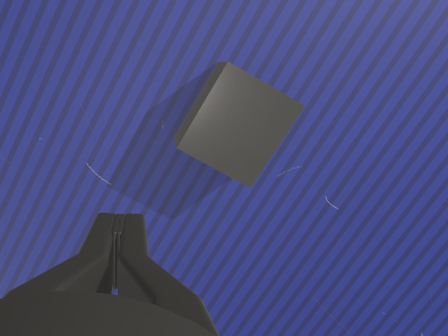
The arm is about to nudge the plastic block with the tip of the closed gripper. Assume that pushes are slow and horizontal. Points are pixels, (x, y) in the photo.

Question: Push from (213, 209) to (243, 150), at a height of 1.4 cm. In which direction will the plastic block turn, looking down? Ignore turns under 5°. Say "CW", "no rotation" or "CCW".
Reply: CCW
